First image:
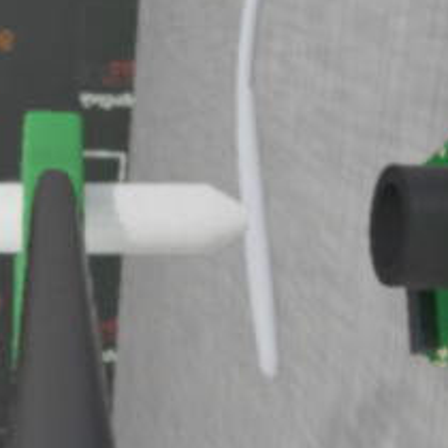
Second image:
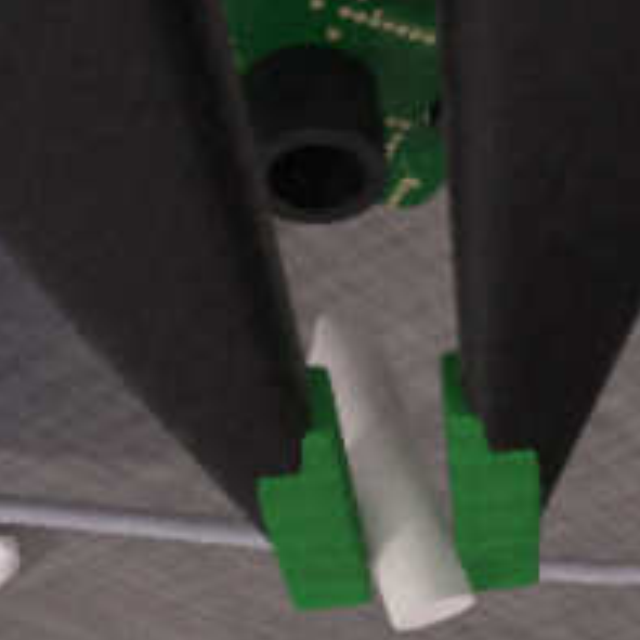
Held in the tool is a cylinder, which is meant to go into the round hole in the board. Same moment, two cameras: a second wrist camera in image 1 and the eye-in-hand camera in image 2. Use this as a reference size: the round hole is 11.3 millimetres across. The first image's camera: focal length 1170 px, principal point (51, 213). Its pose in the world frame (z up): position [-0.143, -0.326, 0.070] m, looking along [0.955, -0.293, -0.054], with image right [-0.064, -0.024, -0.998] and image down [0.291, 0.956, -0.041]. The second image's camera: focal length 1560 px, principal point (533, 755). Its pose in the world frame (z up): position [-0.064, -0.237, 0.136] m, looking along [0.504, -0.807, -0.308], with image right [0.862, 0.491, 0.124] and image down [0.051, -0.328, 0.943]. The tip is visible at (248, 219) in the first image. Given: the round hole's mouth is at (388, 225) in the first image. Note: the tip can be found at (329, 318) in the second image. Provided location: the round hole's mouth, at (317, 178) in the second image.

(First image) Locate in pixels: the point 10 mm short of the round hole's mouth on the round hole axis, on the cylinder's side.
(313, 222)
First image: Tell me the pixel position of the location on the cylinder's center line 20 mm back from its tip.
(97, 218)
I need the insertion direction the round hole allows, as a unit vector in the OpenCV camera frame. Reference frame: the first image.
[1.00, 0.04, 0.05]
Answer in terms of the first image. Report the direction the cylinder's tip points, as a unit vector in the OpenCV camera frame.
[0.97, 0.01, -0.23]
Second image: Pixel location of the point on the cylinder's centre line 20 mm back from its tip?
(389, 486)
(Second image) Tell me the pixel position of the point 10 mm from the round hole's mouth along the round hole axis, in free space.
(324, 253)
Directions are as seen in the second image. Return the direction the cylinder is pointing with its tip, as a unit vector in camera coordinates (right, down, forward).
[-0.34, -0.93, 0.11]
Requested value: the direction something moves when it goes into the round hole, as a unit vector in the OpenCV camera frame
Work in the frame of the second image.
[-0.12, -0.94, 0.31]
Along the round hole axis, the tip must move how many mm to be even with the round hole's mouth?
19 mm
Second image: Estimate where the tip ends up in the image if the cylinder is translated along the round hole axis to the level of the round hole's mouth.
(315, 177)
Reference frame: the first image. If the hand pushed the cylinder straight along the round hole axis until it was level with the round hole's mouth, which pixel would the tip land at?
(389, 225)
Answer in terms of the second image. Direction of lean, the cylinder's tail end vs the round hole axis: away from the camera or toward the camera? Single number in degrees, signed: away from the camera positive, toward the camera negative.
9.8
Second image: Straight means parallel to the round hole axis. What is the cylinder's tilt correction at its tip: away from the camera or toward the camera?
The tip needs 9.8° away from the camera.
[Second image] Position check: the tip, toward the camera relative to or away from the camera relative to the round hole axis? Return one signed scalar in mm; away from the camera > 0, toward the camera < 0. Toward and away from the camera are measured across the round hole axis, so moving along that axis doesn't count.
0
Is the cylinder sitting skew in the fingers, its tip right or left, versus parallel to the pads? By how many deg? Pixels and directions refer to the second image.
12.7° left
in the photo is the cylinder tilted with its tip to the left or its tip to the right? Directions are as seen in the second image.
left
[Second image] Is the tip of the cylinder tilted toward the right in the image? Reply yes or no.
no
